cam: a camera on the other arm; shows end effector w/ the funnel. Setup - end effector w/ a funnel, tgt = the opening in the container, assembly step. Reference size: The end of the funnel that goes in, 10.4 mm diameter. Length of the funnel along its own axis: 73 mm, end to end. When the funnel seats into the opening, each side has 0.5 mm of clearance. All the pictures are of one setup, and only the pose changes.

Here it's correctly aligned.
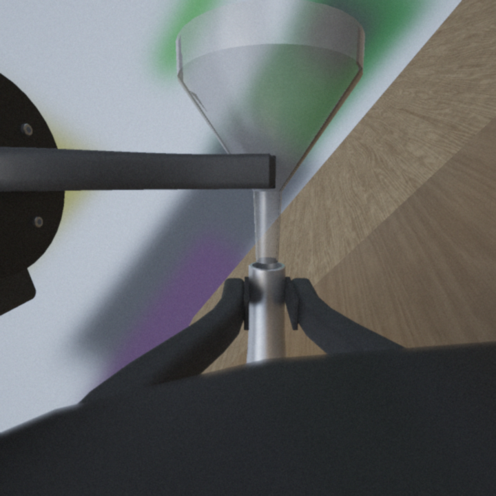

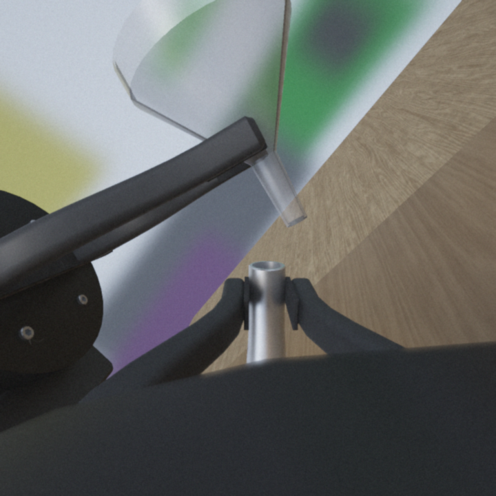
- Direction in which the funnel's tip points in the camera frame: [0.48, 0.87, 0.11]

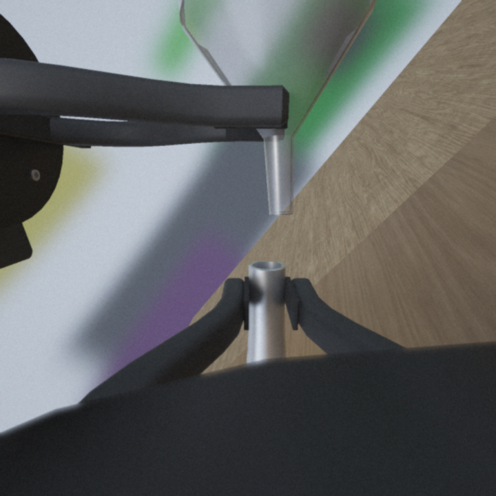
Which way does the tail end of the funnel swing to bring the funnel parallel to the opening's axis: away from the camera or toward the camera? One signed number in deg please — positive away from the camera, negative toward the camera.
-2
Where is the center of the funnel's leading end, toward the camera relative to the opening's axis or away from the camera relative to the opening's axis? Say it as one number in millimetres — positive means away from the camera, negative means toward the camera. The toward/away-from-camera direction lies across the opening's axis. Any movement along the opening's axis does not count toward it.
-4.3
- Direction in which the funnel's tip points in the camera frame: [0.05, 0.99, 0.14]

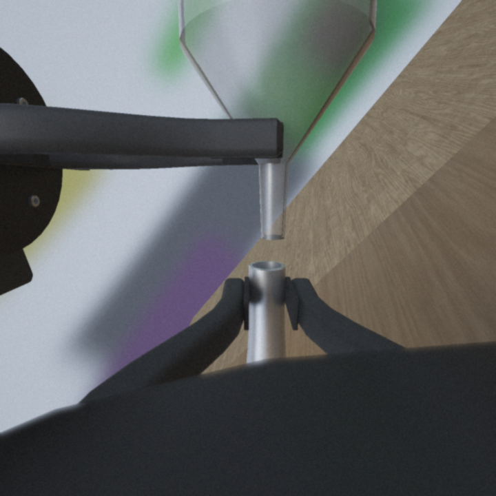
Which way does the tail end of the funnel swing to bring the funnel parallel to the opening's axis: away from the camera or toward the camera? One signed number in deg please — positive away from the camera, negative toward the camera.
0
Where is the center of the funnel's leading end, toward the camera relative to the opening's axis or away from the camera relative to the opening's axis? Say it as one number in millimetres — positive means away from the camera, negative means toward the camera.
-3.3
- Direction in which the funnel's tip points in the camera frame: [0.00, 0.99, 0.17]

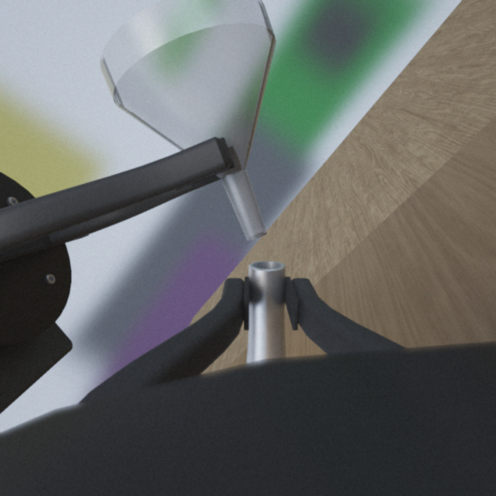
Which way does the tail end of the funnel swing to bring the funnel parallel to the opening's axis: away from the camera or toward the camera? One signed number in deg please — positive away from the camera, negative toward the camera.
0
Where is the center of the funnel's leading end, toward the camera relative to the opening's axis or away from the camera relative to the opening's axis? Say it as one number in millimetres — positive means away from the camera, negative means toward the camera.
6.4
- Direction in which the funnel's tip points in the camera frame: [0.35, 0.92, 0.14]

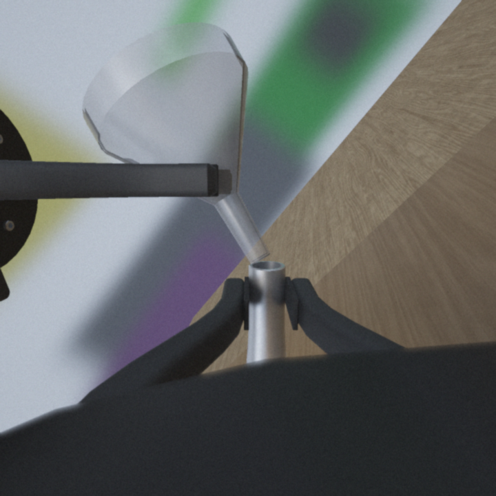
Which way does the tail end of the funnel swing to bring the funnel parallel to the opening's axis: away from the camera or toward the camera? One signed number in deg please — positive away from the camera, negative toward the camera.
-7
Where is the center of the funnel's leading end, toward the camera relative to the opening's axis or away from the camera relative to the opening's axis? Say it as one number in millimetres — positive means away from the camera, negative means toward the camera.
0.2
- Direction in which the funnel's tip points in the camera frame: [0.50, 0.87, 0.01]
